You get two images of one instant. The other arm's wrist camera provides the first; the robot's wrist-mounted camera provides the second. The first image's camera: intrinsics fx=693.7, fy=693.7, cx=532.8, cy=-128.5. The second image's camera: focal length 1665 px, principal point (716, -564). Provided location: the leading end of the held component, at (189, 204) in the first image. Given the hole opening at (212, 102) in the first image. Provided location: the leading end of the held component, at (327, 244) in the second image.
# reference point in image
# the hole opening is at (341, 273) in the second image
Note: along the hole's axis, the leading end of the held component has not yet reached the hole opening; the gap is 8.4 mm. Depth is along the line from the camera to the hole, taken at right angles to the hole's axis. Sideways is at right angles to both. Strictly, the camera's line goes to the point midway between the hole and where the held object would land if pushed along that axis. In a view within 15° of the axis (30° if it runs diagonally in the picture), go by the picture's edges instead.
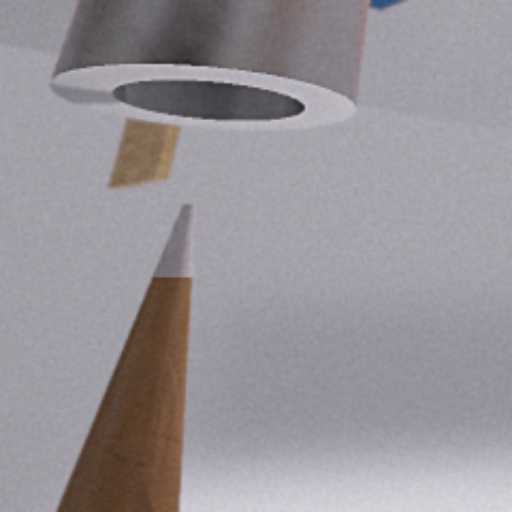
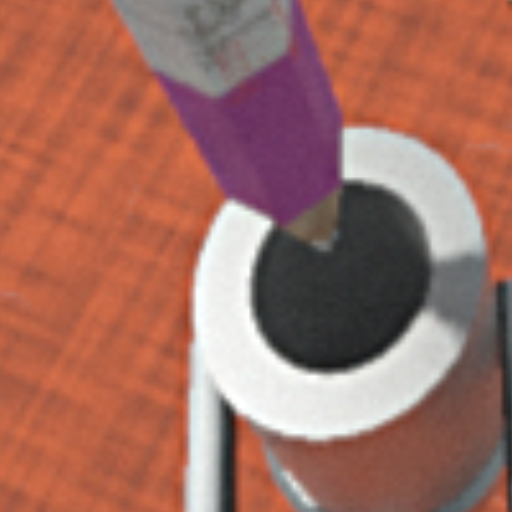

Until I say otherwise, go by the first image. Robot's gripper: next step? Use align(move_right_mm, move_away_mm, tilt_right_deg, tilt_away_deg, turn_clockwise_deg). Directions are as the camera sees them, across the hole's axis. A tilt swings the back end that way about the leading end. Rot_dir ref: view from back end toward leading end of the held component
align(0.0, 0.0, 0, 0, 0)
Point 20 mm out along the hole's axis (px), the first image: (150, 371)
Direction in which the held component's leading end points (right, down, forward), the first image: [0.00, -0.86, 0.51]
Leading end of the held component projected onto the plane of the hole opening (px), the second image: (341, 273)
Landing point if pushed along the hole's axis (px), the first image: (212, 102)
